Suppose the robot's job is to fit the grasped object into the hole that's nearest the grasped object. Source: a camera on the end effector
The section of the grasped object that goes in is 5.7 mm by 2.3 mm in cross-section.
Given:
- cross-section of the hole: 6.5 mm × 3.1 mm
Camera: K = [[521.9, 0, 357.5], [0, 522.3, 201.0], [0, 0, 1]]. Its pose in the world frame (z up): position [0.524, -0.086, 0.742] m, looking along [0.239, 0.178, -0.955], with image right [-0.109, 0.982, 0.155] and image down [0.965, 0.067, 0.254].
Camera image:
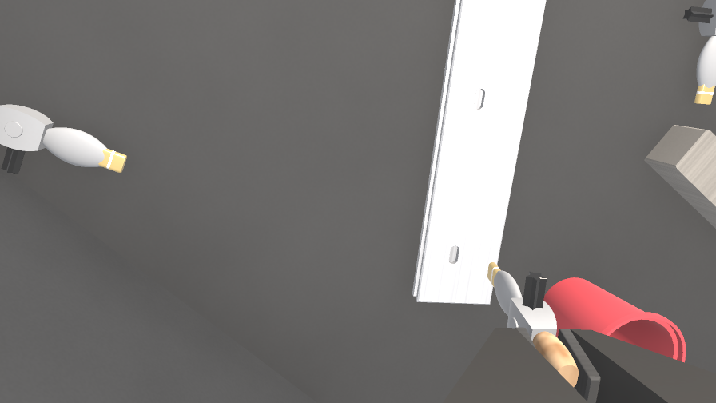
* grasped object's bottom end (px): (491, 270)
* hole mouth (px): (454, 255)
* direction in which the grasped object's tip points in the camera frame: [-0.08, -0.34, 0.94]
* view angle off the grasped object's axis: 33°
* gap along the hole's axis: 25.3 mm
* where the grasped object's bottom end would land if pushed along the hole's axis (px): (461, 241)
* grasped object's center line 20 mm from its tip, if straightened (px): (523, 300)

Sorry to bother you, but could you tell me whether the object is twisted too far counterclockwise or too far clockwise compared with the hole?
Counterclockwise

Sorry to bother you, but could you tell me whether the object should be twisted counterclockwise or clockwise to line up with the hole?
Clockwise

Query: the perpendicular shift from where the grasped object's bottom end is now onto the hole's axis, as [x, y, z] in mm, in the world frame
[4.9, -1.9, 0.0]

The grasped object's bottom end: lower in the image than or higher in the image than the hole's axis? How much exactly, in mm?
4.6 mm higher

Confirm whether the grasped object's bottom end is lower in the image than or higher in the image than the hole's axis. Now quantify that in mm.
4.6 mm higher

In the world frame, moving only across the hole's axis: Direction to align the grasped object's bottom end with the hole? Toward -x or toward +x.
+x

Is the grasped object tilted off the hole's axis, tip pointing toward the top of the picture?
yes

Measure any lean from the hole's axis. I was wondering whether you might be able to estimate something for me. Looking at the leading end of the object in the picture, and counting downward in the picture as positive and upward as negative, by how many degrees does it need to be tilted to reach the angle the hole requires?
+5°

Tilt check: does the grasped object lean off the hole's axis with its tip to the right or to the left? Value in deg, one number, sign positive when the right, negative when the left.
+4

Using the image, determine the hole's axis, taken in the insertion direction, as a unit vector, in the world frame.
[0.00, 0.00, -1.00]

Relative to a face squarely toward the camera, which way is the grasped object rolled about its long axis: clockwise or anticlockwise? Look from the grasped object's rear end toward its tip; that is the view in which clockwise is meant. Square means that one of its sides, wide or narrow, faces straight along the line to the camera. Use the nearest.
clockwise

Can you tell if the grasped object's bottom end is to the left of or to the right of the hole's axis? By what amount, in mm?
2.4 mm right

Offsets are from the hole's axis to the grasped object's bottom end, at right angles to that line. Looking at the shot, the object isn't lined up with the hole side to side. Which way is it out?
Right

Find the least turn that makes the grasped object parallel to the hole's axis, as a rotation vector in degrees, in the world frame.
[-4, -5, 0]
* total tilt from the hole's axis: 6°
